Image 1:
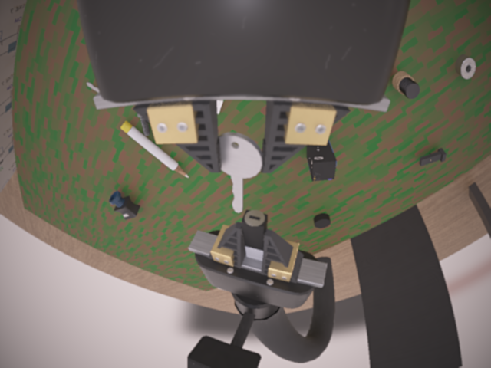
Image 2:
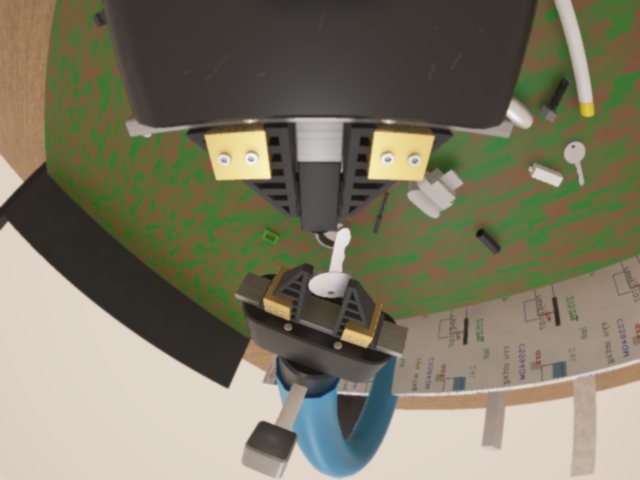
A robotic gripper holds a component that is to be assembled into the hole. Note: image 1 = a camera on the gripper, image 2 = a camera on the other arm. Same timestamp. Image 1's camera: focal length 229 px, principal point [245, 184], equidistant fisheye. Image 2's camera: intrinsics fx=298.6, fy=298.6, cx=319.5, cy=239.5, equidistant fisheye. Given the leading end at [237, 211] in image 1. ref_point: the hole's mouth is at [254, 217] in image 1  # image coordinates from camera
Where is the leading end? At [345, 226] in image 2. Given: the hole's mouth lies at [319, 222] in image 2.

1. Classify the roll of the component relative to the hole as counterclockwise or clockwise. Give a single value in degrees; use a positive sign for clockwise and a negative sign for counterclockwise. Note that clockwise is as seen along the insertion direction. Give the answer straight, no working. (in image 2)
0
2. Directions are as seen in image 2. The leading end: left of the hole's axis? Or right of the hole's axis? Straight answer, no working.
right
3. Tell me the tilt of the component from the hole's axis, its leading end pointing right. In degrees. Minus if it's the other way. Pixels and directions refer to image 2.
+5
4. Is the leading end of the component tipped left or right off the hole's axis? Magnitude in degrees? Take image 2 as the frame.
right, 5°
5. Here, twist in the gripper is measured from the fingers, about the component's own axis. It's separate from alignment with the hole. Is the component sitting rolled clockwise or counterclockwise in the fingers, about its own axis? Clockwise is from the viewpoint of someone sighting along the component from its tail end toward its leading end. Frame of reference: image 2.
clockwise
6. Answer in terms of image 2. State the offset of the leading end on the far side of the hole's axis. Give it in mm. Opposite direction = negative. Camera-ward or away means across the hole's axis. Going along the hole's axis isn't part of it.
+0.9
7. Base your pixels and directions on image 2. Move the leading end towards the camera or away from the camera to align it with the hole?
towards
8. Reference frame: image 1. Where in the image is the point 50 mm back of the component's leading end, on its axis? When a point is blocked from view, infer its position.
[236, 150]
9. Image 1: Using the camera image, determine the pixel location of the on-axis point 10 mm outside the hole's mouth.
[254, 208]
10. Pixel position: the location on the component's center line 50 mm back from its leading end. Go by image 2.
[331, 287]
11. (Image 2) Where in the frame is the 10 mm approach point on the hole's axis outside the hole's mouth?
[319, 238]
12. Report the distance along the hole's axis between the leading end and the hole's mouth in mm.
2.6 mm
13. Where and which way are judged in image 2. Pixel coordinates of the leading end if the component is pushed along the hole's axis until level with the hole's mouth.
[346, 222]
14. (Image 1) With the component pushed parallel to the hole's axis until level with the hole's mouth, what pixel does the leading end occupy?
[238, 213]
